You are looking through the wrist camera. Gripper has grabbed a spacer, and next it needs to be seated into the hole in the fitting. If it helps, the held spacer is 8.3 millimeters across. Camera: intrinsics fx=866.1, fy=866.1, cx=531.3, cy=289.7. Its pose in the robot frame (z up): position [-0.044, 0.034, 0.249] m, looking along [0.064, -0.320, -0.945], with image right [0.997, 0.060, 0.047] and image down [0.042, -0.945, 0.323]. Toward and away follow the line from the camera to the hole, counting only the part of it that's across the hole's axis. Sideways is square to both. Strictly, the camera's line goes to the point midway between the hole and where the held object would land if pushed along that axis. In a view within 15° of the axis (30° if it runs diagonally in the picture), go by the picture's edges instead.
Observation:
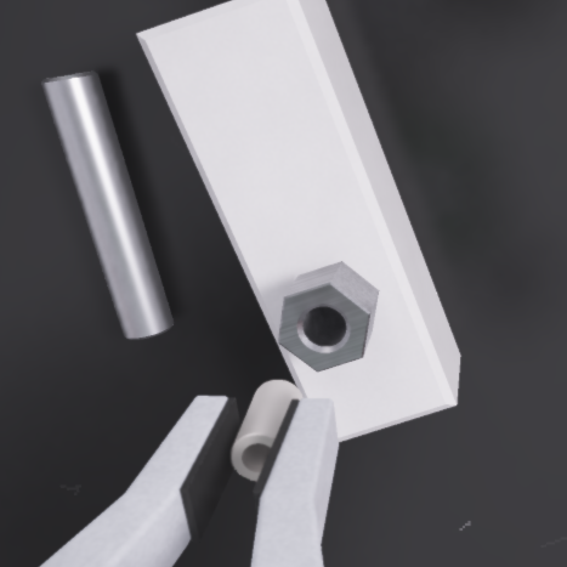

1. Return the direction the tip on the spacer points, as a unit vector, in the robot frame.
[-0.07, 0.00, -1.00]
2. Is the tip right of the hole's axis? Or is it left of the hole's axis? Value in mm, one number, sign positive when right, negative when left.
-1.3
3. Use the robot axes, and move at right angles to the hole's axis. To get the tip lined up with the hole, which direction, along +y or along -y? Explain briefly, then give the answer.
Move right ≈ 1.3 mm, along [0.90, -0.43, 0.00]
Move farther from the camera ≈ -5.1 mm, along [-0.43, -0.90, 0.00]
y: 1.3 × -0.43 + -5.1 × -0.9 = 4.0 mm
Final answer: +y
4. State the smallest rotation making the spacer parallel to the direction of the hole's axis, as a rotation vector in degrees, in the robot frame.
[0, -4, 0]
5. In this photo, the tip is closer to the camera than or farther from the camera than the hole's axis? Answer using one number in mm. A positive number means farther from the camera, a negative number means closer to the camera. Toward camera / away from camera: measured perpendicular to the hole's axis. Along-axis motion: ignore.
5.1
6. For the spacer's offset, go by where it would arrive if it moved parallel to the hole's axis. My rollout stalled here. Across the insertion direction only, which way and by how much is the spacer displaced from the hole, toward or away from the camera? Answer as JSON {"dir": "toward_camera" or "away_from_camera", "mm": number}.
{"dir": "away_from_camera", "mm": 5.1}
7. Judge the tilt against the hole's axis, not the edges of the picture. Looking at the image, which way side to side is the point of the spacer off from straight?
Left
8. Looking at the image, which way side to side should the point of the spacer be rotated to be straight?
Right
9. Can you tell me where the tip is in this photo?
(278, 401)
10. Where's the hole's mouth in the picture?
(323, 328)
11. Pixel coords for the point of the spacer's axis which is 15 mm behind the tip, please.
(263, 444)
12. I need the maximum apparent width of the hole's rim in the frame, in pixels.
44 px
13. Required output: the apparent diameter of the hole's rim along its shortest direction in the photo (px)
40 px
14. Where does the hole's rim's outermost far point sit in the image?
(314, 346)
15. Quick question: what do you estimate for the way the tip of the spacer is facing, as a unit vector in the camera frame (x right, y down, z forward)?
[-0.12, -0.32, 0.94]
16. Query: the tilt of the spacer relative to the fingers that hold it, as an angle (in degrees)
13°
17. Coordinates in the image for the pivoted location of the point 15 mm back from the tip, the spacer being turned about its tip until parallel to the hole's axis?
(256, 445)
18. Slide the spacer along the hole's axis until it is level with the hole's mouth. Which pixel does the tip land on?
(306, 346)
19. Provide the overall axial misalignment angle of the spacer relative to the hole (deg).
4°
